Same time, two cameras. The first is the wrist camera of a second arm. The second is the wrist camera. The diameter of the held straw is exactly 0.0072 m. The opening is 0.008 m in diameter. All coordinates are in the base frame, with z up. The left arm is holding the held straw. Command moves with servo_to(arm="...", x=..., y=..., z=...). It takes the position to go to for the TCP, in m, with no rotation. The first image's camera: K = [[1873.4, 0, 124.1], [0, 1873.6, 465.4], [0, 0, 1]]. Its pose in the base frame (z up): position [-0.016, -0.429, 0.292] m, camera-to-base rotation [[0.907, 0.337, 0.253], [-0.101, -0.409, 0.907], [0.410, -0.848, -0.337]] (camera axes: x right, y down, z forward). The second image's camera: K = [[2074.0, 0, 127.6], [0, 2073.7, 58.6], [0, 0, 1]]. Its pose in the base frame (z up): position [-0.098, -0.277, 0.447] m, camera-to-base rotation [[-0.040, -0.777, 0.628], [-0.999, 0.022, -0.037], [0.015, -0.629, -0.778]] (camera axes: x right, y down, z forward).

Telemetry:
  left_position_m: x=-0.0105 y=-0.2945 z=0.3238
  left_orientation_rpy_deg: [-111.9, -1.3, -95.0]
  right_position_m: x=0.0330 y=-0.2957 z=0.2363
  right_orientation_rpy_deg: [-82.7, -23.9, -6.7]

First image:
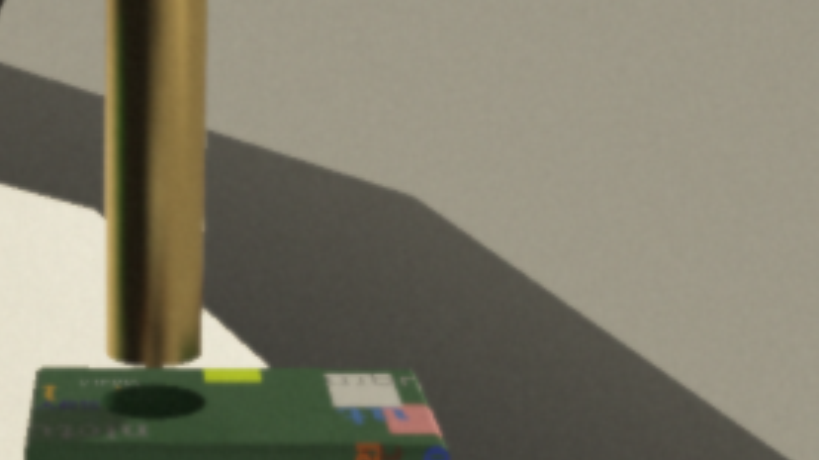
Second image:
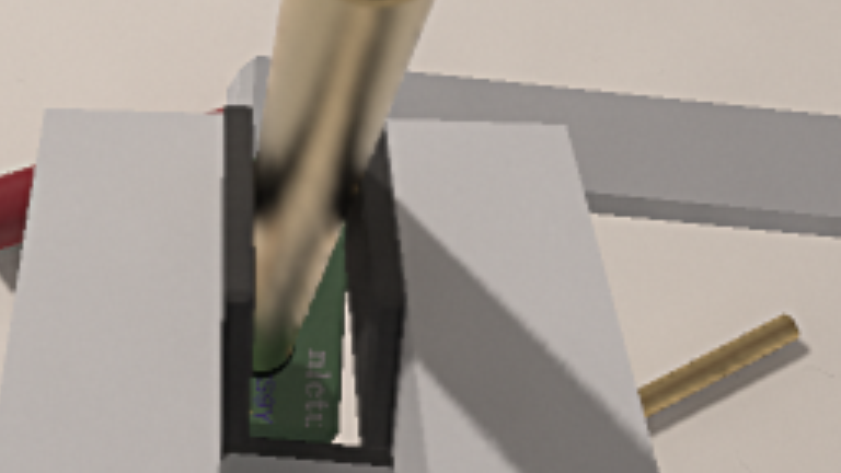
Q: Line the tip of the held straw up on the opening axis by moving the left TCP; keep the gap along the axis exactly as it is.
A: servo_to(arm="left", x=-0.0105, y=-0.2945, z=0.3238)
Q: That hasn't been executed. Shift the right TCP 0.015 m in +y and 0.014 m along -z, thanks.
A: servo_to(arm="right", x=0.0330, y=-0.2807, z=0.2223)
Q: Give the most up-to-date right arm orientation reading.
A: [-82.7, -23.9, -6.7]
